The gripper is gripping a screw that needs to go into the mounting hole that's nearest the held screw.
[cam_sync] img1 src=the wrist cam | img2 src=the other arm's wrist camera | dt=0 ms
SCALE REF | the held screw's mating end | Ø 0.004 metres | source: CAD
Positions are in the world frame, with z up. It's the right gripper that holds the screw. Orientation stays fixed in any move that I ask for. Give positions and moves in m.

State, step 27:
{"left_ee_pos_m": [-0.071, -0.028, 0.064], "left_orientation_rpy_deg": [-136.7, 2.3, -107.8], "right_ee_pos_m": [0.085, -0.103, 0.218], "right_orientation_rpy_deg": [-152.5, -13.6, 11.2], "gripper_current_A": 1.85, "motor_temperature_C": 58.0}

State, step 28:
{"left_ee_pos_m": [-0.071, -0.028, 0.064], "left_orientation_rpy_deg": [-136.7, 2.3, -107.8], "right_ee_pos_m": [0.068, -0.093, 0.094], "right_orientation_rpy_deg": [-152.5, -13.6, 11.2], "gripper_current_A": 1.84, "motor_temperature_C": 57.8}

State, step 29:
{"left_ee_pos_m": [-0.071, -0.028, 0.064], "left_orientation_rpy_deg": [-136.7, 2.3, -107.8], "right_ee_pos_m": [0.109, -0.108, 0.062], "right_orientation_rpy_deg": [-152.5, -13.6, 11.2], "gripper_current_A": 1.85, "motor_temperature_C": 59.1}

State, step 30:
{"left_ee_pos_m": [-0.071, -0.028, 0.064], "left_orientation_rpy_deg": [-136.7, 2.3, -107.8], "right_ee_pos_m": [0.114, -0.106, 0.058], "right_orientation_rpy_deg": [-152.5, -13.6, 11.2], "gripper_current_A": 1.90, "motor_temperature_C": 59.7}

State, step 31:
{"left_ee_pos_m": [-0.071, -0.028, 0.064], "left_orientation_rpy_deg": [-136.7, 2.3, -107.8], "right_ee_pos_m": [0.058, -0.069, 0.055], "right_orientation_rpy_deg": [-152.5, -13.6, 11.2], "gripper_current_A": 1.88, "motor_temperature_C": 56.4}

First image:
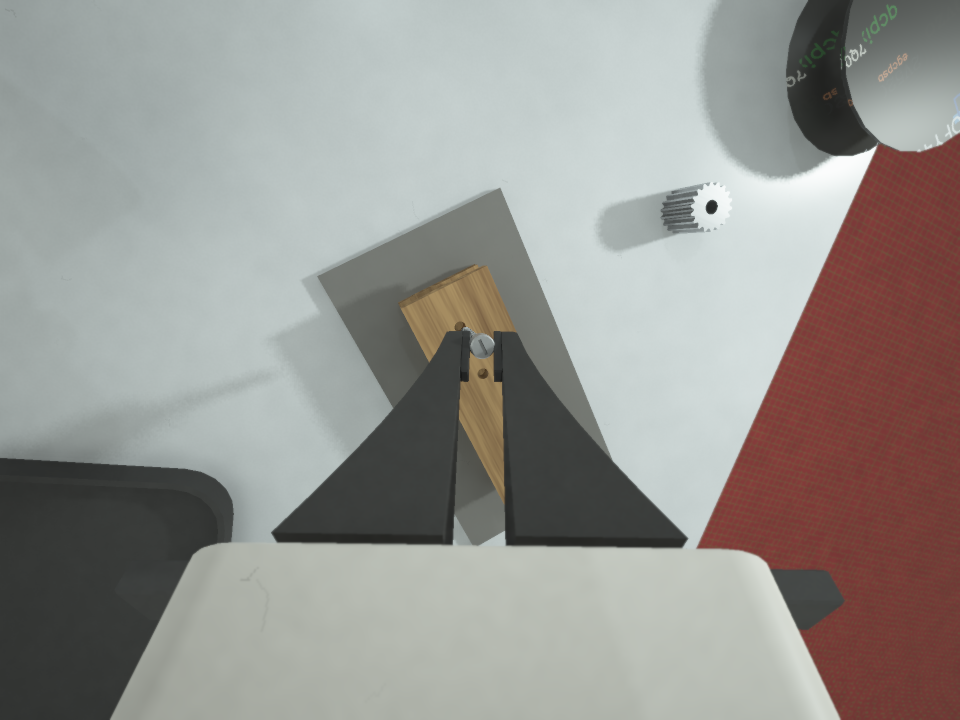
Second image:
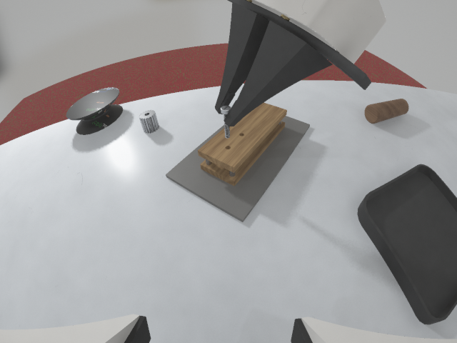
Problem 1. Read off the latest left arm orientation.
[-136.7, 2.3, -107.8]
